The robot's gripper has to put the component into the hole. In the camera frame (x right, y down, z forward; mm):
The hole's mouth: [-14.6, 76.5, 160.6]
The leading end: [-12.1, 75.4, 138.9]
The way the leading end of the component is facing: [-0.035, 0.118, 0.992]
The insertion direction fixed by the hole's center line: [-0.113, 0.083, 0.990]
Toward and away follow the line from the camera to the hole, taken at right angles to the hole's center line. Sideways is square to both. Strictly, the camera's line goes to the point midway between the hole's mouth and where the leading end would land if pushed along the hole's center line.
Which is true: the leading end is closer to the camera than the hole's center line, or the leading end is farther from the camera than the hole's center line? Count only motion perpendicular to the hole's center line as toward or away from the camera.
farther

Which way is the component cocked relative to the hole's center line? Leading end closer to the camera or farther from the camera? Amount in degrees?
2° farther

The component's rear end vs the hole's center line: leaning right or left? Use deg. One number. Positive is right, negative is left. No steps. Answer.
-4
